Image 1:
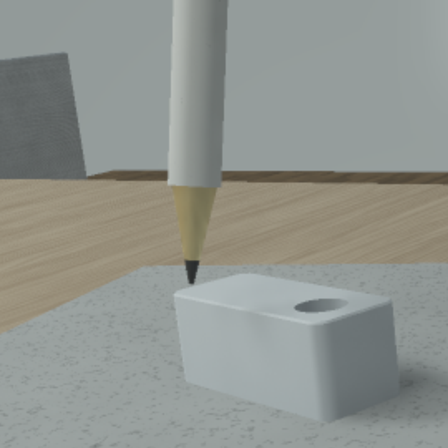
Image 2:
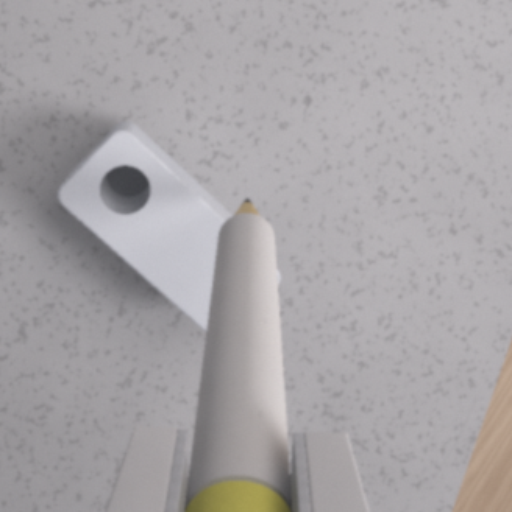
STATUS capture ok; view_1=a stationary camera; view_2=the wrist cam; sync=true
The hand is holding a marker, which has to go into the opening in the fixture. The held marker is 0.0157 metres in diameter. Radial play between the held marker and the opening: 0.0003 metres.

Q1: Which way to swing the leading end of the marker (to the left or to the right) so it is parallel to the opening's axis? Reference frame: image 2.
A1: Left
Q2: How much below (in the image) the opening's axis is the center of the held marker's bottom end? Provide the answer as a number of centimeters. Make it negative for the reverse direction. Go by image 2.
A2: +0.25
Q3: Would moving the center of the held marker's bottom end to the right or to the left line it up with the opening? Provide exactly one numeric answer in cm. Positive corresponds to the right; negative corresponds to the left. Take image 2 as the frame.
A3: -3.86
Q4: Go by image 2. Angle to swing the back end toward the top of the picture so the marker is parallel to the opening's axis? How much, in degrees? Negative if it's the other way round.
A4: +9
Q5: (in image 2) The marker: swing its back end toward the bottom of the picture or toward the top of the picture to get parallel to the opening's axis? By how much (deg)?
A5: 9 degrees up
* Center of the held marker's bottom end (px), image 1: [191, 283]
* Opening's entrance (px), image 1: [321, 305]
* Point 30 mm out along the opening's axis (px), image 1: [310, 206]
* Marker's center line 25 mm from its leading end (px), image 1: [194, 200]
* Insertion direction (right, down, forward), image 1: [0.08, 0.96, 0.29]
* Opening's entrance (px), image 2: [125, 190]
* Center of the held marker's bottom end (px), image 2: [247, 200]
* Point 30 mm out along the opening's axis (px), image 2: [120, 211]
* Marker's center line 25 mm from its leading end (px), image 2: [246, 232]
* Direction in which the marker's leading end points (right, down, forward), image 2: [0.01, -0.29, 0.96]
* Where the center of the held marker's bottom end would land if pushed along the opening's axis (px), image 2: [244, 194]
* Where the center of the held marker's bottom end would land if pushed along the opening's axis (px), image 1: [195, 312]
